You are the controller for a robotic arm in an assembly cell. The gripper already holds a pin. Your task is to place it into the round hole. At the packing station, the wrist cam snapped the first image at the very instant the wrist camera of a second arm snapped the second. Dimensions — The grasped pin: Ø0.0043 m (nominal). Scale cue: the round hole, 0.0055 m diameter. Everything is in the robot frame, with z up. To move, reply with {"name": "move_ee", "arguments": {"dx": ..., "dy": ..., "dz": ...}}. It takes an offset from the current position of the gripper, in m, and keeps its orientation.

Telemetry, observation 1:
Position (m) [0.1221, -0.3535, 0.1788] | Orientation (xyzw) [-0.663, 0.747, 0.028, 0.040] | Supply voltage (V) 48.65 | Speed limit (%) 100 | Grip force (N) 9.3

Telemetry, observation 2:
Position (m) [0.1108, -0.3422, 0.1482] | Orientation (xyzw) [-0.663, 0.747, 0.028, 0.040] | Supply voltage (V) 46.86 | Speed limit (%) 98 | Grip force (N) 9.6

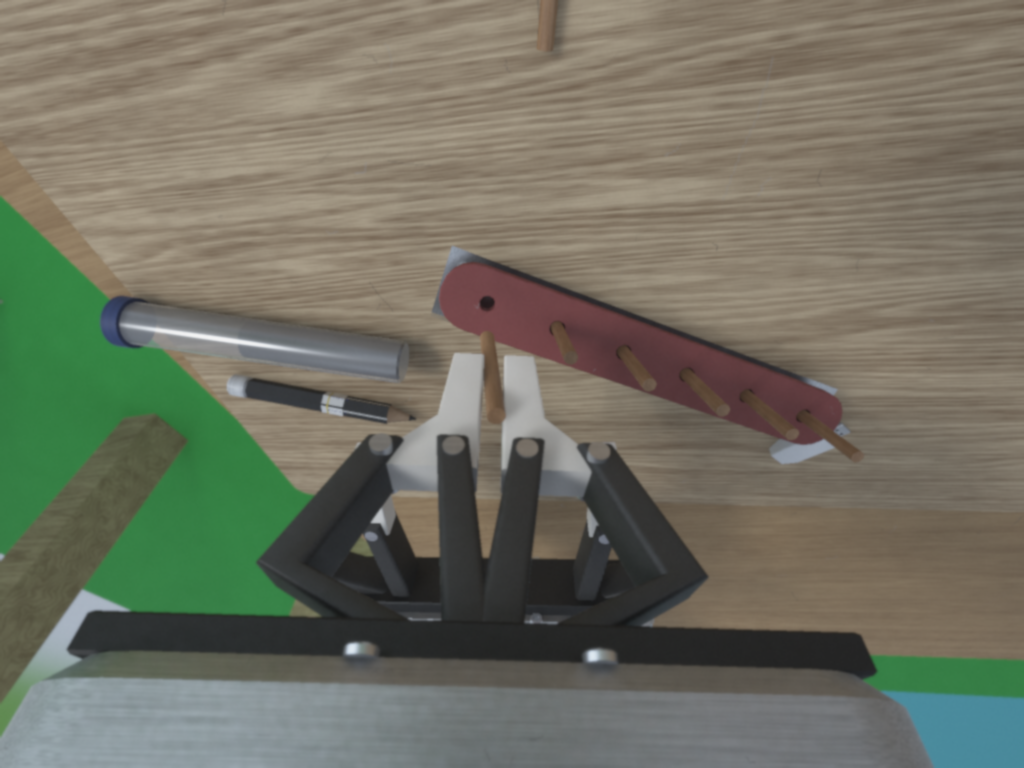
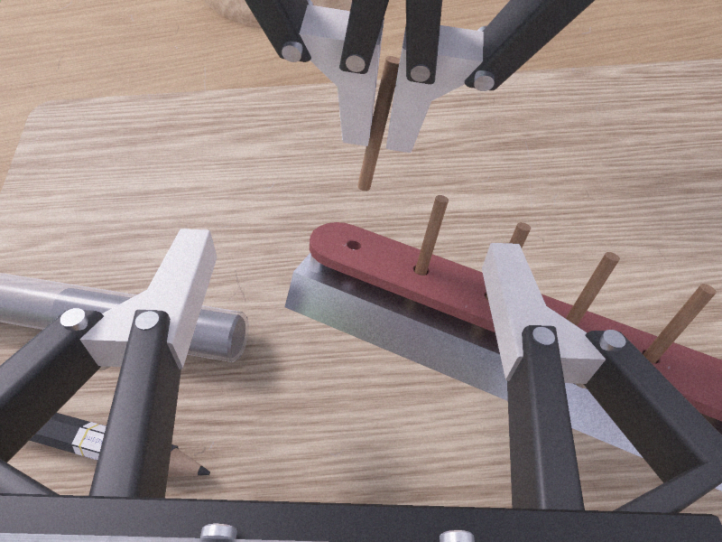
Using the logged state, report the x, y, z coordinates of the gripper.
[0.1108, -0.3422, 0.1482]
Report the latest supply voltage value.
46.86 V
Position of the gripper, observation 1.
[0.1221, -0.3535, 0.1788]
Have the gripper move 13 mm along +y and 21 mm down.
{"name": "move_ee", "arguments": {"dx": 0.0000, "dy": 0.0130, "dz": -0.0210}}
